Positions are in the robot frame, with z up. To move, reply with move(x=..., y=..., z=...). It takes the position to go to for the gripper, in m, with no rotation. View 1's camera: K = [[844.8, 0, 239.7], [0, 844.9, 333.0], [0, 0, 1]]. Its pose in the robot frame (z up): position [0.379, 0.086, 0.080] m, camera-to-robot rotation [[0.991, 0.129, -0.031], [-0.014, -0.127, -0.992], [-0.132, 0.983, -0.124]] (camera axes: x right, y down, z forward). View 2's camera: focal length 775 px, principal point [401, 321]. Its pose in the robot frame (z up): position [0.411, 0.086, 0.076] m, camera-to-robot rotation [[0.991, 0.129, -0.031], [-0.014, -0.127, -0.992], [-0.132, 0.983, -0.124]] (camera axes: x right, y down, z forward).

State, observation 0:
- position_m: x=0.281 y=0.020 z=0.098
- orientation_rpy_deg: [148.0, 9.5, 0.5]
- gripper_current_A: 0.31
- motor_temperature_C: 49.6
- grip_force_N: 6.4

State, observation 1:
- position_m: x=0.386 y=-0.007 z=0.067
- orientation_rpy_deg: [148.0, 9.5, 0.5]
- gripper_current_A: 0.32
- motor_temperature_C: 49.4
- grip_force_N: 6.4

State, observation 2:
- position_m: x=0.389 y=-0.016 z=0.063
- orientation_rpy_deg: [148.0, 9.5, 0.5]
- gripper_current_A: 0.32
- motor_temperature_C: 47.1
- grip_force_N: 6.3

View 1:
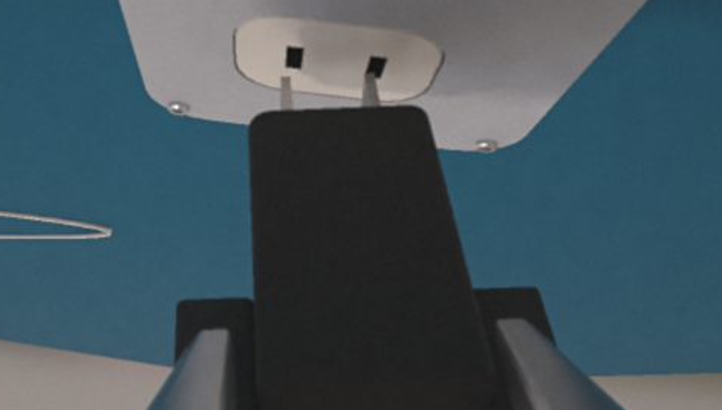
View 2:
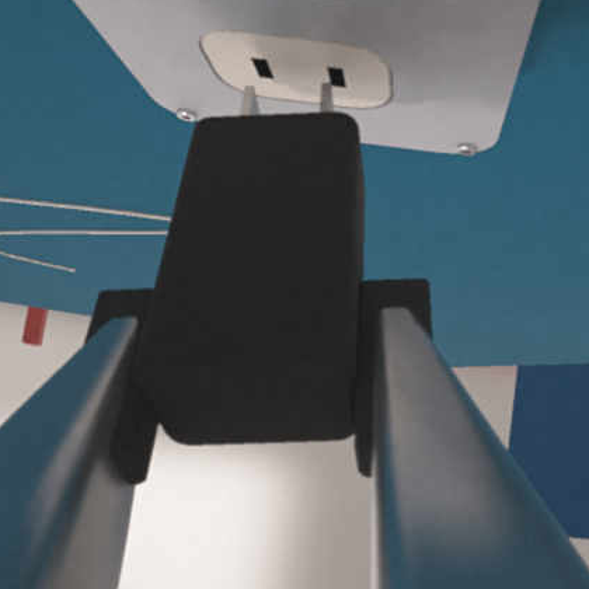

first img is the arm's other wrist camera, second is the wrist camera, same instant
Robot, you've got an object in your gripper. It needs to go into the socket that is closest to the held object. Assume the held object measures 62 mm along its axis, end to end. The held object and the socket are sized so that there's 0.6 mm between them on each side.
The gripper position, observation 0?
x=0.281 y=0.020 z=0.098
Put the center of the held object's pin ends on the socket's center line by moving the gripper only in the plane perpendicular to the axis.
move(x=0.390, y=-0.016, z=0.063)
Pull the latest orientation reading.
[148.0, 9.5, 0.5]
